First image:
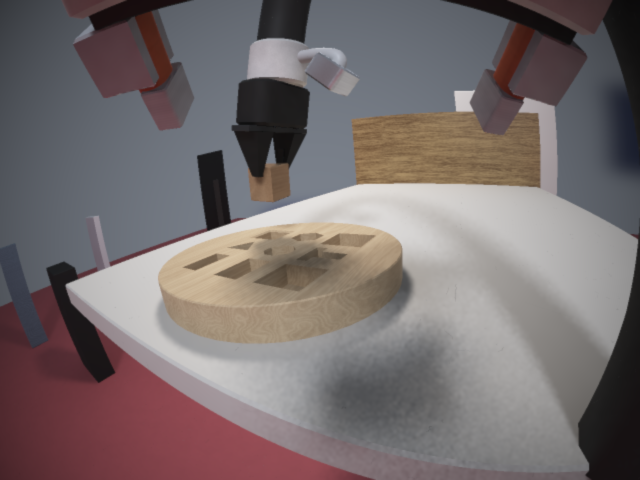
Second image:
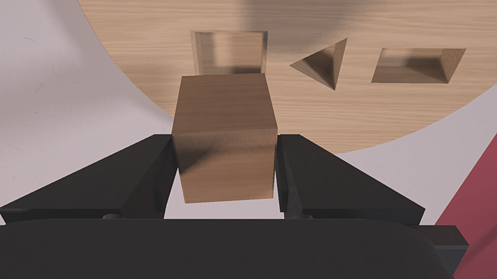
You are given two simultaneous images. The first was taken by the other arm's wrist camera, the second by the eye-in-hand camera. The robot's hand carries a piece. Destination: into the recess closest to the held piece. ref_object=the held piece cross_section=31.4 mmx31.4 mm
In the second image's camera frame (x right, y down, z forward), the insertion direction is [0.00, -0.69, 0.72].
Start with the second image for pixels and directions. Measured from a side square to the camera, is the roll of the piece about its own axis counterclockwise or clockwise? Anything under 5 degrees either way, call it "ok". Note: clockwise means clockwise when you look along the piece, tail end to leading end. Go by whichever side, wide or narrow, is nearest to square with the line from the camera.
ok

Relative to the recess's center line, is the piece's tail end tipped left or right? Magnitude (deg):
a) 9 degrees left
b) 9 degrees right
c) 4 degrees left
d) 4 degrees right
d

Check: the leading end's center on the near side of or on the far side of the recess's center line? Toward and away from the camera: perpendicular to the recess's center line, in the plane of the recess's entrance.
Near side

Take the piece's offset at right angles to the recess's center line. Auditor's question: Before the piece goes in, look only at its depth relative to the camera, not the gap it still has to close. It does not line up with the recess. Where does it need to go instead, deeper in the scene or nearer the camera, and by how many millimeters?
Deeper in the scene, 5 mm

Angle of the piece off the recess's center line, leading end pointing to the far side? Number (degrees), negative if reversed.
5
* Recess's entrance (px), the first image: (272, 234)
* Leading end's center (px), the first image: (271, 198)
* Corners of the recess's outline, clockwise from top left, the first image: (251, 237), (270, 230), (292, 231), (274, 239)
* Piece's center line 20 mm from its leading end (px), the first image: (269, 180)
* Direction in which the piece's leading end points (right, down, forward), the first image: [0.05, 0.93, 0.37]
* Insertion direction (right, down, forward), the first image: [0.09, 0.96, 0.27]
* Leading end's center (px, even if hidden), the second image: (225, 108)
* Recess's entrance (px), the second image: (230, 64)
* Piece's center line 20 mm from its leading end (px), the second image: (226, 138)
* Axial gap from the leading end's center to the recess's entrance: 42 mm
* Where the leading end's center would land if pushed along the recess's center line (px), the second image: (229, 56)
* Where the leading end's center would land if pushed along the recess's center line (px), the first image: (275, 234)
